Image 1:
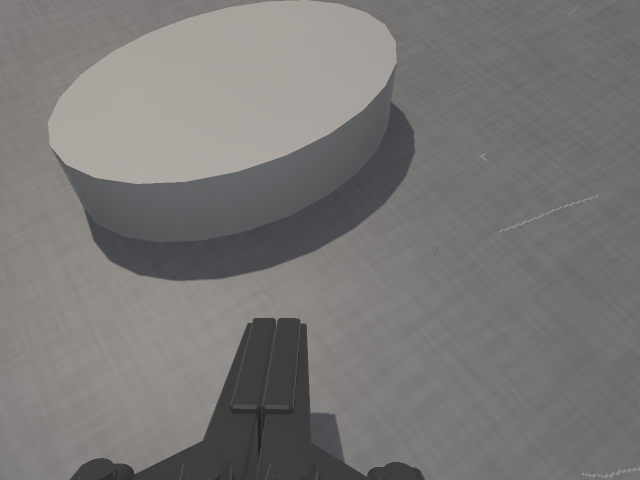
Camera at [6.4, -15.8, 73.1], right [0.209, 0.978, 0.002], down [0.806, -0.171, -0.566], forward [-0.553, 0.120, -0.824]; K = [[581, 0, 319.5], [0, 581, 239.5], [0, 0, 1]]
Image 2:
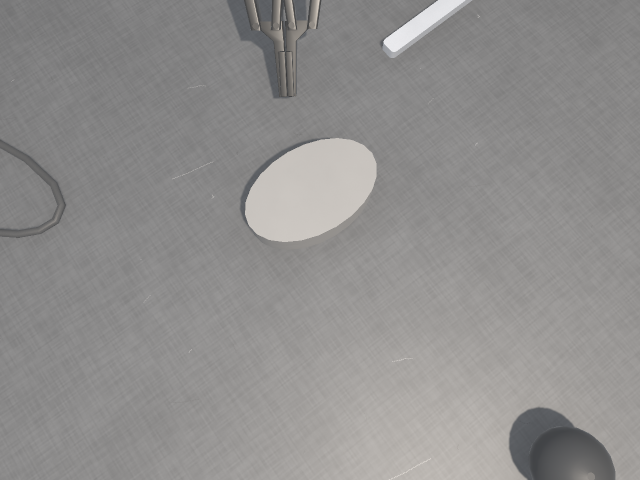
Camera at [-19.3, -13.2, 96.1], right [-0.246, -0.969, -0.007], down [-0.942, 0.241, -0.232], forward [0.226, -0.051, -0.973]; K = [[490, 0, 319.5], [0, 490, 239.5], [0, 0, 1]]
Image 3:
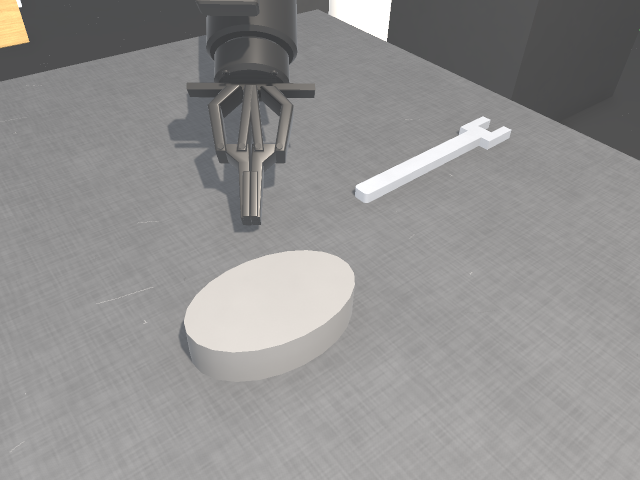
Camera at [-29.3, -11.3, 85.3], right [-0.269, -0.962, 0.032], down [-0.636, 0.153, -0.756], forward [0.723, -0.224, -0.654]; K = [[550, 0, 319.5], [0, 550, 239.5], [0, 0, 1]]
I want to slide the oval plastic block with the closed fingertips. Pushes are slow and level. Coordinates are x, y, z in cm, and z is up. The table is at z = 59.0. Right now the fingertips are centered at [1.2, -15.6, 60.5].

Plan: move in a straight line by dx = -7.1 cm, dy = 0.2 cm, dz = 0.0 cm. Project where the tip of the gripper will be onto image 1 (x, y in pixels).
[244, 142]

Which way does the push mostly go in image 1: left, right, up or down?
up

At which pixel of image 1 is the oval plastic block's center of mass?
[237, 113]

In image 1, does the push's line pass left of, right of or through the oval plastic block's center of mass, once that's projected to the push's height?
Through it

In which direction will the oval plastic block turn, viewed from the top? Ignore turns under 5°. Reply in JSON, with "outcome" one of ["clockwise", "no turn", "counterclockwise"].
{"outcome": "no turn"}

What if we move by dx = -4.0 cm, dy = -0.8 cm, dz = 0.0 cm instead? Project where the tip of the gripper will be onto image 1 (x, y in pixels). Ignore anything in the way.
[221, 231]

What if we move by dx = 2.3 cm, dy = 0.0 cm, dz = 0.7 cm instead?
[295, 460]

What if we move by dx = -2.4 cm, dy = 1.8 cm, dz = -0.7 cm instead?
[331, 279]

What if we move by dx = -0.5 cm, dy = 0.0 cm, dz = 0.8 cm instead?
[271, 329]

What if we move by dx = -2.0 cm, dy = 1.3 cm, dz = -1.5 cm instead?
[315, 307]

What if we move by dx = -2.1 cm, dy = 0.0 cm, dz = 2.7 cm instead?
[253, 223]

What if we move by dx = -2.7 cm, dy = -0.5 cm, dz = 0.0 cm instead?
[239, 270]

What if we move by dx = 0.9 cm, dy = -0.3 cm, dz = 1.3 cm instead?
[266, 387]
